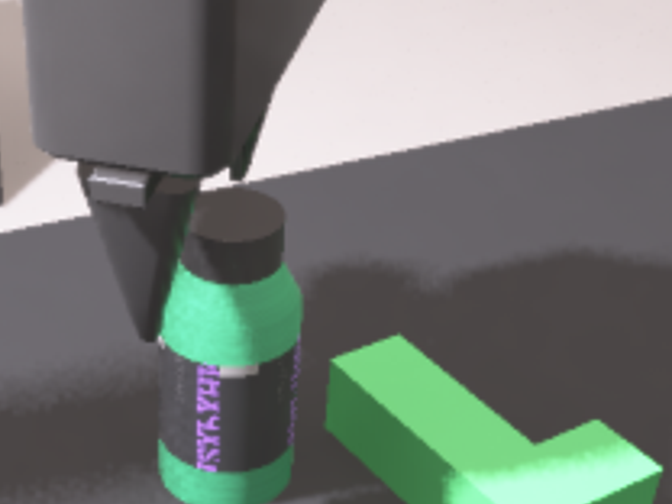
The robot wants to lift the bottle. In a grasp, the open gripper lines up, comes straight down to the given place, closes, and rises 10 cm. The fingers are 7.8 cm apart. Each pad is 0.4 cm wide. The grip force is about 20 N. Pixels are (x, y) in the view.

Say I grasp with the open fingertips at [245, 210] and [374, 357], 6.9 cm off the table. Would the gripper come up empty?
Yes
